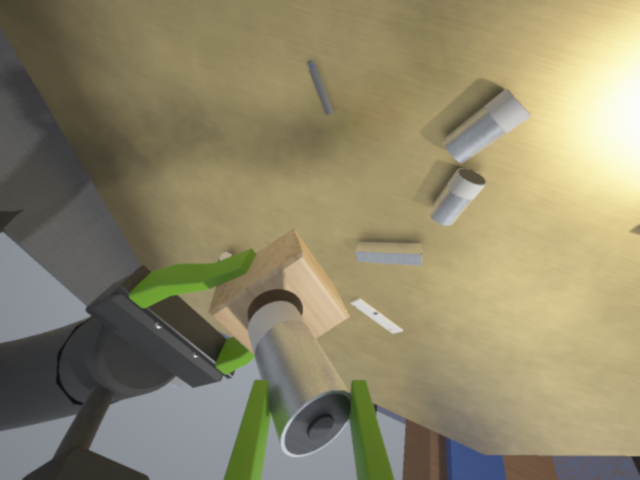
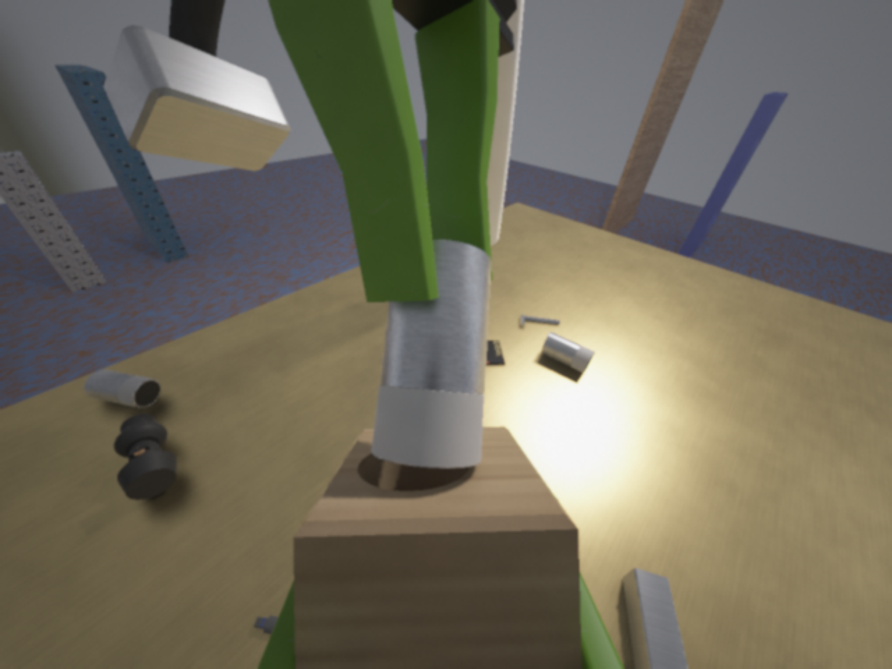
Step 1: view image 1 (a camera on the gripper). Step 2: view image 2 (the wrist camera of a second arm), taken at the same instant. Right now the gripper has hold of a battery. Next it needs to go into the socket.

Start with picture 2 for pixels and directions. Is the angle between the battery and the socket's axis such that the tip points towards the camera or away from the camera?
towards

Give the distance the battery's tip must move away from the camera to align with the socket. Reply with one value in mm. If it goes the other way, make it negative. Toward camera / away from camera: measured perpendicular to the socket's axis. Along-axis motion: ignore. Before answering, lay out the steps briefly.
Picture 2: tip at [426, 456], socket at [414, 462]
Picture 1: tip at [274, 323], socket at [275, 312]
Let g be the gap along the axis, d the offset away from picture 2's camera, and s the offset to the right in picture 2
s ≈ 2.9 mm
In picture 2 it looks 1.4 mm out along the axis: 0.92 g + 0.39 d - 0.01 s = 1.4
In picture 1 it looks -1.3 mm across the axis (right is positive): 0.84 d + 0.54 s = -1.3
Solving: g = 3.0 mm, d = -3.4 mm
Final answer: +3.4
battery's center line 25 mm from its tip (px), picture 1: [292, 363]
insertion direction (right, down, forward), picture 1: [-0.21, -0.34, 0.92]
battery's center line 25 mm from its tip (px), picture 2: [435, 352]
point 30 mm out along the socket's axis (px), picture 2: [412, 342]
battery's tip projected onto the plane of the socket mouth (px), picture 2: [426, 468]
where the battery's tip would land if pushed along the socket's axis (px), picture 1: [274, 319]
